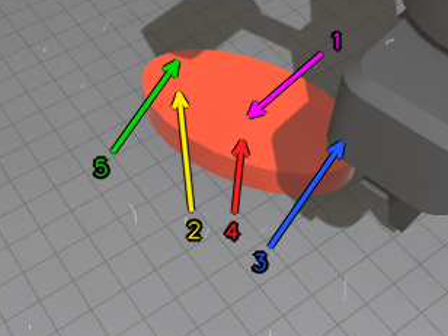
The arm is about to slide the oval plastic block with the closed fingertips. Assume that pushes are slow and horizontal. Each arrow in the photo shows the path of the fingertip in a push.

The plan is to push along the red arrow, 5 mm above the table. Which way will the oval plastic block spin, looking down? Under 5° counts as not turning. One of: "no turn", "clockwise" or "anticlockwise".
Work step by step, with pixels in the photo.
The push goes from (234, 211) to (242, 142).
In the photo, it goes mostly up.
The center of mass is at (246, 118). Projected to the push's height, it's at (245, 124).
The push's line passes through the center of mass.
Pushing up, through the center of mass, slides it with almost no turn.
Answer: no turn
